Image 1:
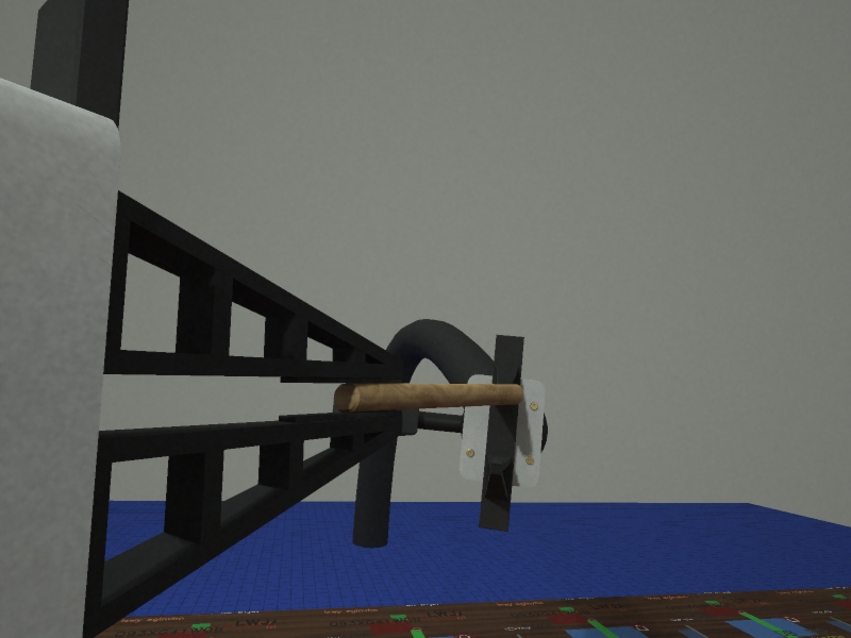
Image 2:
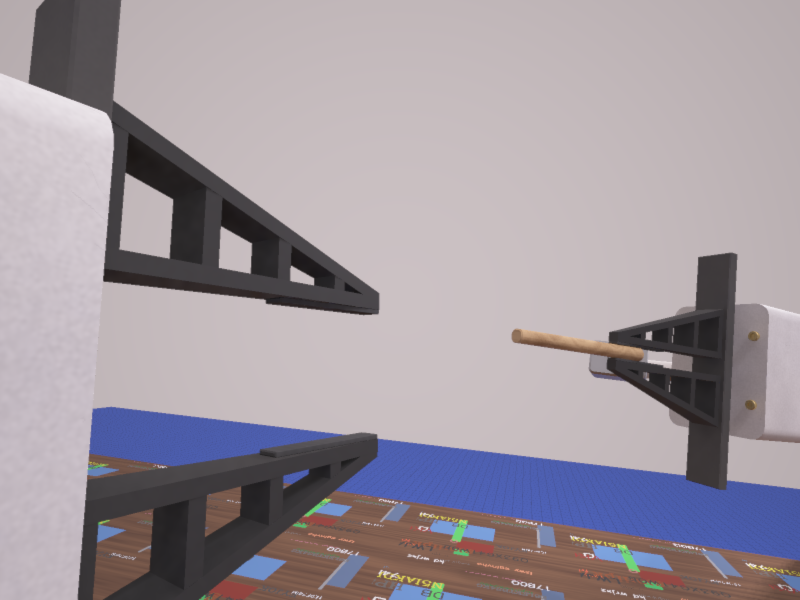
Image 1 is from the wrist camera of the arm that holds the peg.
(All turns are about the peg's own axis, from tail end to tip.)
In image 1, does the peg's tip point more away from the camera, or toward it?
Away
